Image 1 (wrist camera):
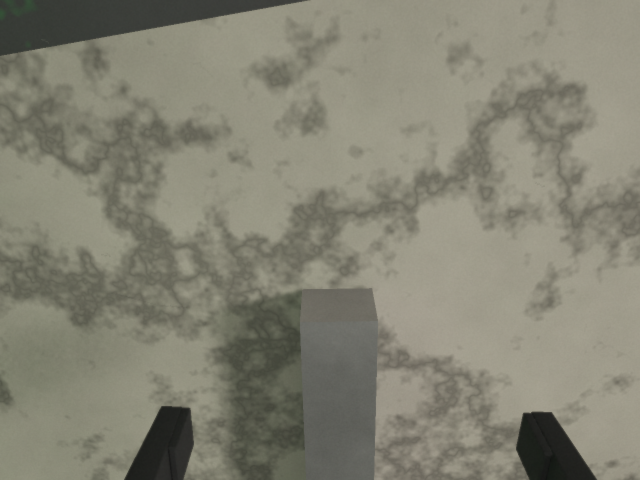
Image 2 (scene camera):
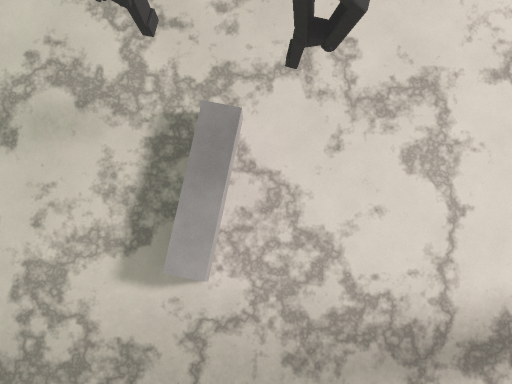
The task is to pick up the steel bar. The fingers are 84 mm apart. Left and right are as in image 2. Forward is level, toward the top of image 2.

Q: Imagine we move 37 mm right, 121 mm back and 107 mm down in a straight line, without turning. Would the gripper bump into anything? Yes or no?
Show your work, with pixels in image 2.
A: Path of the gripper's tip: [221, 43] to [276, 247]
Height above the table: 104 mm to -3 mm
After 118 mm, a finger hits the steel bar at [205, 191].
Answer: Yes
